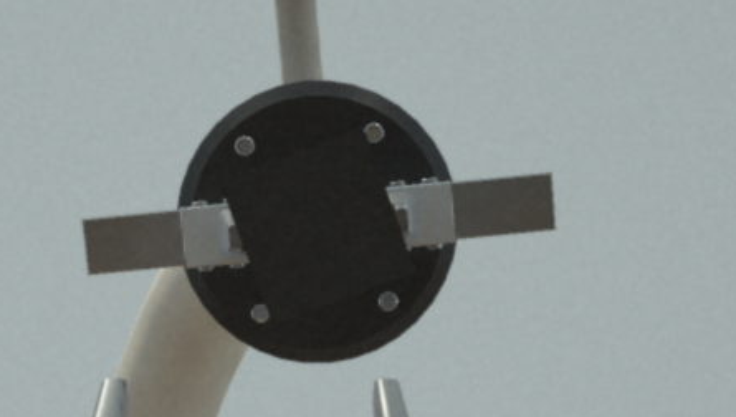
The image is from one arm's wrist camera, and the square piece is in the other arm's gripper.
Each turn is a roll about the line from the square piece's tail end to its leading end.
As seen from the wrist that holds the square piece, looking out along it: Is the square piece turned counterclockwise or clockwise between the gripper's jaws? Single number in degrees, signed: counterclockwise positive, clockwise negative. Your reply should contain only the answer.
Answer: -15.0

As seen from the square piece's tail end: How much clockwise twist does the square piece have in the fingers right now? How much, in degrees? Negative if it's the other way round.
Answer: 15.0
